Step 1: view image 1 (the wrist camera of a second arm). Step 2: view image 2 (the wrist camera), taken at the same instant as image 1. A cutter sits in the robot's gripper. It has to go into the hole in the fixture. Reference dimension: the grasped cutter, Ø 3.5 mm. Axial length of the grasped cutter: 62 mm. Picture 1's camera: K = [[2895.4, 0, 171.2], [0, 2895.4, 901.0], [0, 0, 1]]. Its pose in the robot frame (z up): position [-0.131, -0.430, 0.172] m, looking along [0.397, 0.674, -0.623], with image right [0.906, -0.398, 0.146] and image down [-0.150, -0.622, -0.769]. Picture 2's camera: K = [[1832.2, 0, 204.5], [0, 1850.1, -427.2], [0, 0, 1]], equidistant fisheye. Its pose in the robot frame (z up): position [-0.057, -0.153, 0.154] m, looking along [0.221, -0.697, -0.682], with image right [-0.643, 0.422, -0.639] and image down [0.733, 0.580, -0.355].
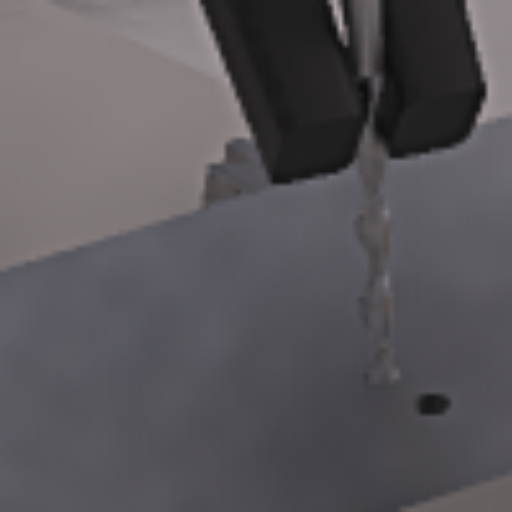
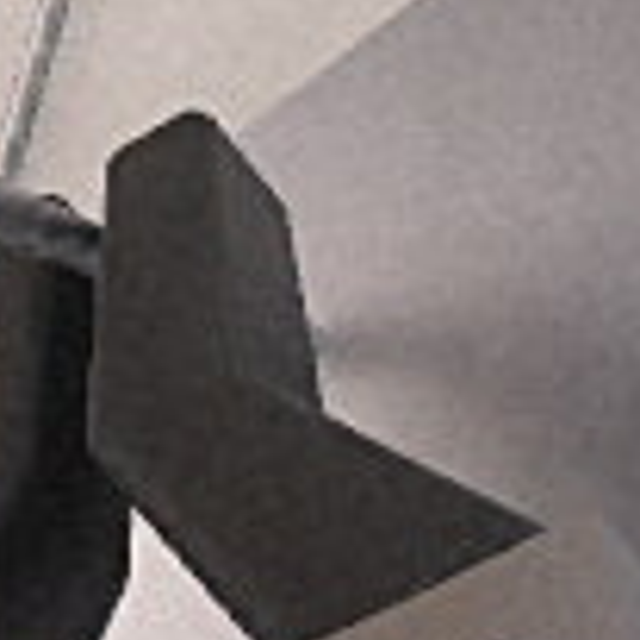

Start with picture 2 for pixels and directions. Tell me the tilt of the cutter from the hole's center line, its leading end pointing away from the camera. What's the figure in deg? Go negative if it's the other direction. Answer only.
1
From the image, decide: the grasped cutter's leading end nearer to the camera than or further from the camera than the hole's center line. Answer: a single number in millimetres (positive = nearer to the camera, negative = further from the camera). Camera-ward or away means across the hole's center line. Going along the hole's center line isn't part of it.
7
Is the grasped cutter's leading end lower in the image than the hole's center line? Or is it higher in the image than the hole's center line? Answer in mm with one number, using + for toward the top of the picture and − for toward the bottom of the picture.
-1
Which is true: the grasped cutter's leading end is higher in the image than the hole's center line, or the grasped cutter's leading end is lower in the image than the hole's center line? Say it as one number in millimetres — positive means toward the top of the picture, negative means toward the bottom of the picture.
-1
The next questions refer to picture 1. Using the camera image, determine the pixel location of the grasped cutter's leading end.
(380, 379)
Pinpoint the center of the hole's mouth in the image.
(431, 404)
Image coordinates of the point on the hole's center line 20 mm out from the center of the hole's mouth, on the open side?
(427, 229)
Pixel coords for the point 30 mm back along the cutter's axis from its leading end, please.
(367, 109)
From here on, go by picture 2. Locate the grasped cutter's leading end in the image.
(313, 346)
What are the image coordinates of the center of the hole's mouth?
(254, 303)
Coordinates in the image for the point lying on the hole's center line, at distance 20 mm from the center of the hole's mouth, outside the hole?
(132, 246)
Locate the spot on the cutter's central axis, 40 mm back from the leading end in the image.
(49, 231)
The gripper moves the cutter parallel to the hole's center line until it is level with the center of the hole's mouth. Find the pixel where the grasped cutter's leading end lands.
(313, 346)
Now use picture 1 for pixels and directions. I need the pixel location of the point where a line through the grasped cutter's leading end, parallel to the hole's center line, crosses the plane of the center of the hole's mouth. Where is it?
(380, 380)
